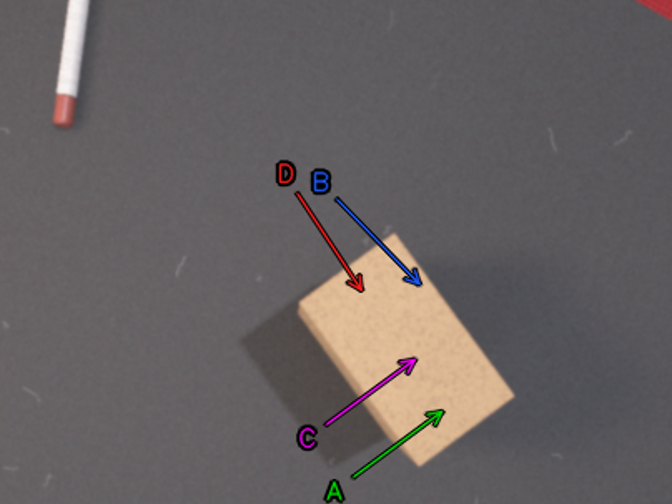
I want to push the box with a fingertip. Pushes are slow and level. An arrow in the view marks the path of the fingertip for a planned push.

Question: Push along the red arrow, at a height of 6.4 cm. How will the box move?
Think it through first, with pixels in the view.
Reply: The push goes from (297, 193) to (361, 289).
In the view, it goes mostly down.
The center of mass is at (390, 349). Projected to the push's height, it's at (400, 349).
The push's line passes through the center of mass.
Pushing down, through the center of mass, slides it with almost no turn.
Answer: It slides along with almost no turn.
